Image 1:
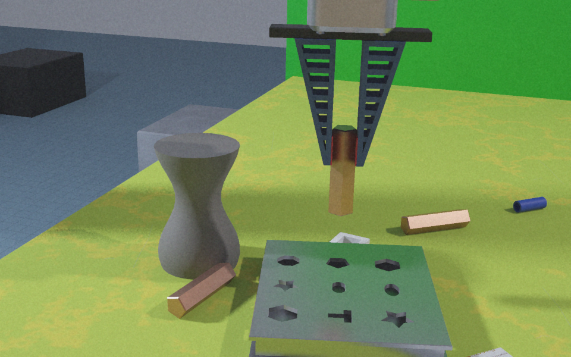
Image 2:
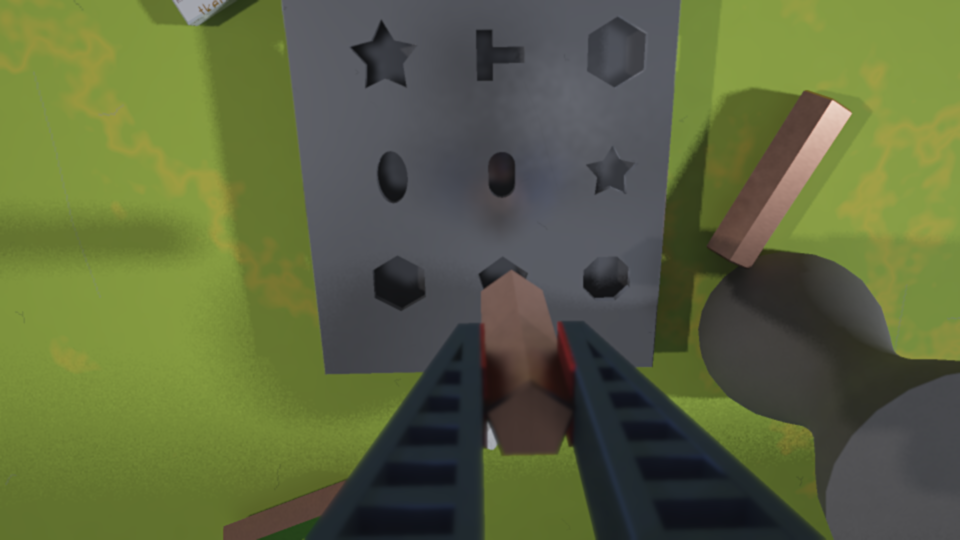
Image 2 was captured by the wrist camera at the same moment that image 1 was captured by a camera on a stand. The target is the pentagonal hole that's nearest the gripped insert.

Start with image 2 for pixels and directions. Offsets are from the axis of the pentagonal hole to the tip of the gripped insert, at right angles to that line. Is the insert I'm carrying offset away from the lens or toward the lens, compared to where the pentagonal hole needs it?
It's offset toward the lens.

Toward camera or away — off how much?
10.0 mm toward the camera.

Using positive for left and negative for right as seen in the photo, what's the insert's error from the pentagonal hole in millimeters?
-1.7 mm

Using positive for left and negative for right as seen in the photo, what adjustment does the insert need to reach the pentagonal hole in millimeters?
+1.7 mm

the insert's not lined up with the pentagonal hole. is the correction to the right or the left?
to the left
